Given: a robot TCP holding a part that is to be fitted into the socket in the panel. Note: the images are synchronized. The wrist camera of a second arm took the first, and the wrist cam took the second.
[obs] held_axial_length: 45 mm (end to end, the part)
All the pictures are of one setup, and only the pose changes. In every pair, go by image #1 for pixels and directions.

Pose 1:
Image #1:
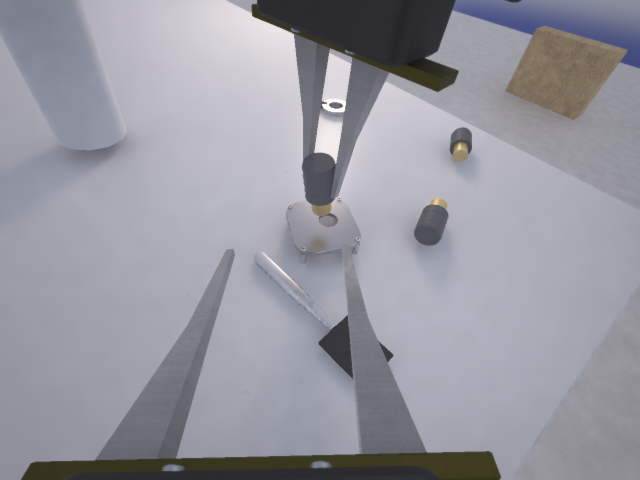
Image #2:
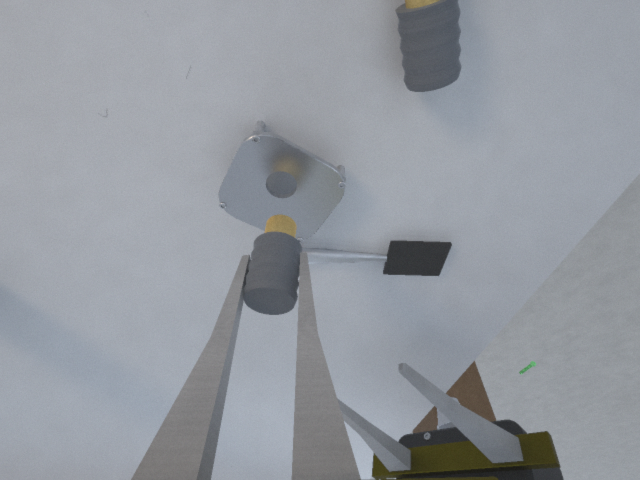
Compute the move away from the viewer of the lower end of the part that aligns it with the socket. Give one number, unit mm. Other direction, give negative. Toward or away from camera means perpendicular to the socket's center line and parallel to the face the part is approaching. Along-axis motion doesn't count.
9.0

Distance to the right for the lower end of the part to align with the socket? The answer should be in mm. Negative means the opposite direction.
6.1

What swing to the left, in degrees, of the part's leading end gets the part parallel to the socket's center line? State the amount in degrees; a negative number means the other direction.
5.7
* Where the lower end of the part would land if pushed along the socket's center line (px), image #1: (320, 226)
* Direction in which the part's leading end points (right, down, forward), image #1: [0.05, 0.61, 0.79]

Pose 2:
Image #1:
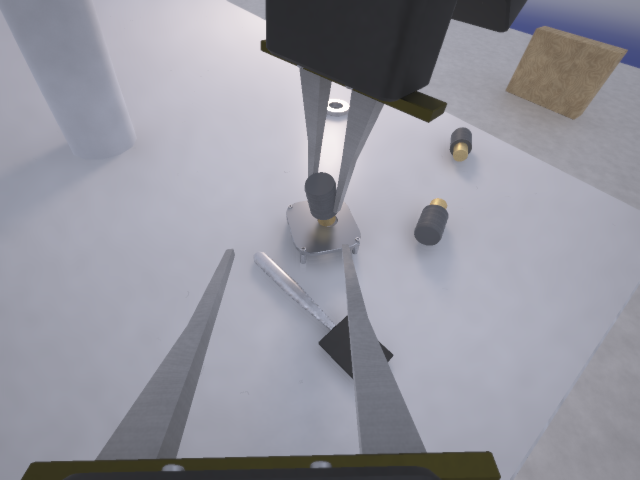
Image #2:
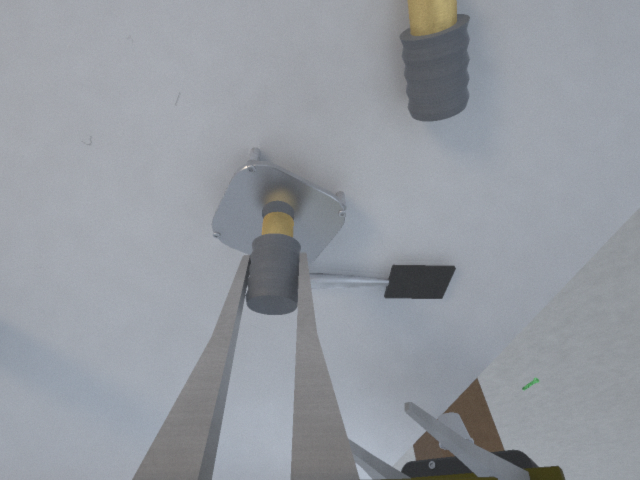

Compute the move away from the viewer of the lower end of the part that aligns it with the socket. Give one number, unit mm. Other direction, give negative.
1.8

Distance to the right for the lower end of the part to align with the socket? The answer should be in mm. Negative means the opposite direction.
1.3

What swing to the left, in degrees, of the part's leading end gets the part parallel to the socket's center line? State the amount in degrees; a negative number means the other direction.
9.7
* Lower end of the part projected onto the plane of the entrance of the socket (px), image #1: (326, 221)
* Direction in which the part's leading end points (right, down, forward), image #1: [0.13, 0.51, 0.85]

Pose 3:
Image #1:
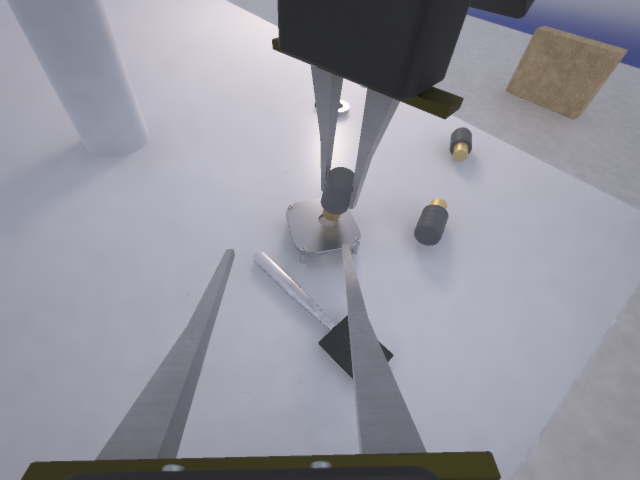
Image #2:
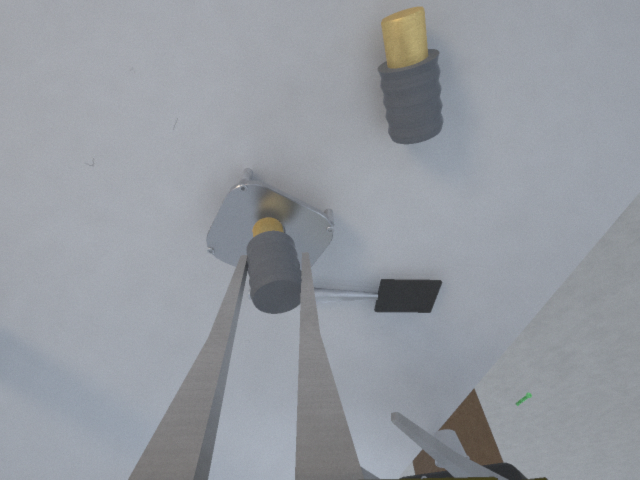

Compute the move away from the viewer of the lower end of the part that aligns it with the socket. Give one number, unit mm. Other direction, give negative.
-3.3

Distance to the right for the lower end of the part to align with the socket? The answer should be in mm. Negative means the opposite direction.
-2.2

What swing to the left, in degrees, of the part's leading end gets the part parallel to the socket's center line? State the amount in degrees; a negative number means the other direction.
-6.5
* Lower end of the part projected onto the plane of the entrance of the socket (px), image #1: (331, 217)
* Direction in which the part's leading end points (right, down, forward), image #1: [-0.15, 0.50, 0.85]

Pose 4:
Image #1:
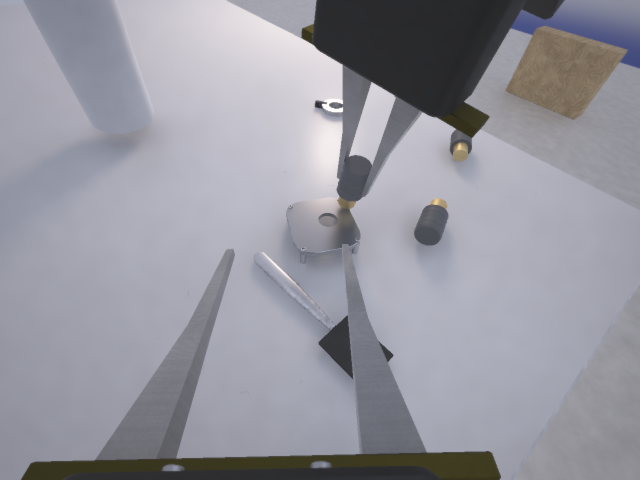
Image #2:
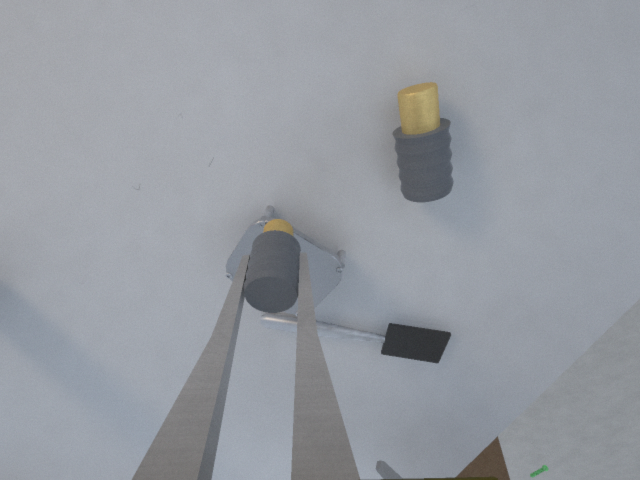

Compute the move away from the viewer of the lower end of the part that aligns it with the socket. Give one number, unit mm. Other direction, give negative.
-20.5

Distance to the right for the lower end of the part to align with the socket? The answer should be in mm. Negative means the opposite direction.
-13.7

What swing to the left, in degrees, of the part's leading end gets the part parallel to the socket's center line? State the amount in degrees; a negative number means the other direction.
-5.5
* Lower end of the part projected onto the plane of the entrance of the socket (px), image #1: (346, 205)
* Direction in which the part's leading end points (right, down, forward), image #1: [-0.13, 0.53, 0.84]

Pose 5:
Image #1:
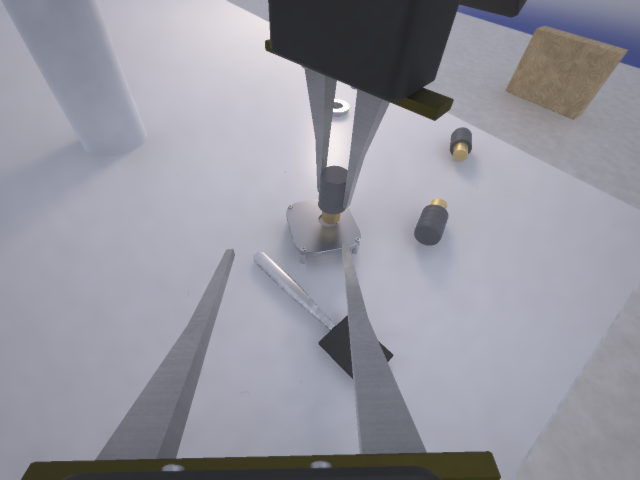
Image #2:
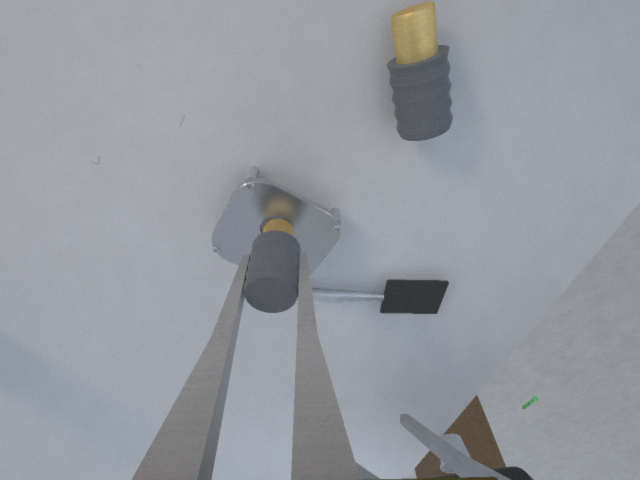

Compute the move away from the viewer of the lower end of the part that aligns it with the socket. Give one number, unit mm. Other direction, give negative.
0.2

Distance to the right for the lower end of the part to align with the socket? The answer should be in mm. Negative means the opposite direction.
-2.0

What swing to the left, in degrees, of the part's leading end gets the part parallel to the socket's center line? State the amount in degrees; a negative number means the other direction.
0.0
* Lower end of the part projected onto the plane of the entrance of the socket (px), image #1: (330, 220)
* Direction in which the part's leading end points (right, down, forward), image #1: [-0.06, 0.65, 0.76]

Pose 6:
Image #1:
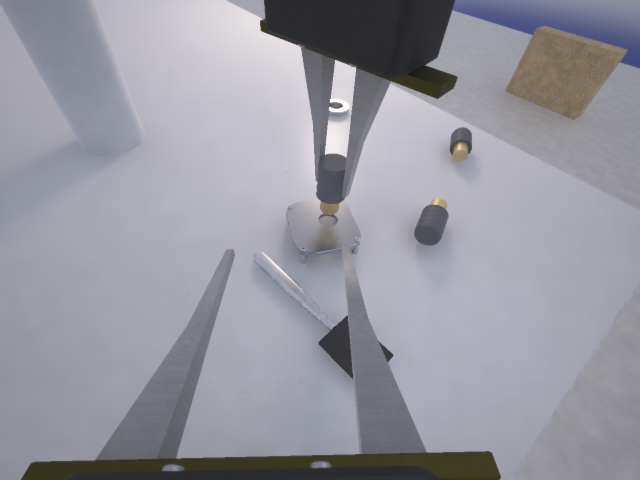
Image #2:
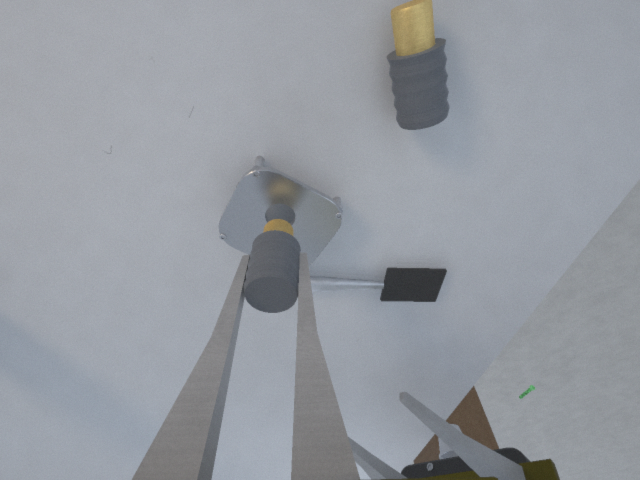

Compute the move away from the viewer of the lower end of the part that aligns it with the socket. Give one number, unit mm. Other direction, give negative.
0.0

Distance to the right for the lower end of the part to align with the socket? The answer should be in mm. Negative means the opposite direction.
0.0

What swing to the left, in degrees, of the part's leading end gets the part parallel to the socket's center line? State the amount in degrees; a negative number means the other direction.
0.0
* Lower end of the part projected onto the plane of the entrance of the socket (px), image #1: (328, 219)
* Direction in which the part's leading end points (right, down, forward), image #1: [-0.06, 0.65, 0.76]
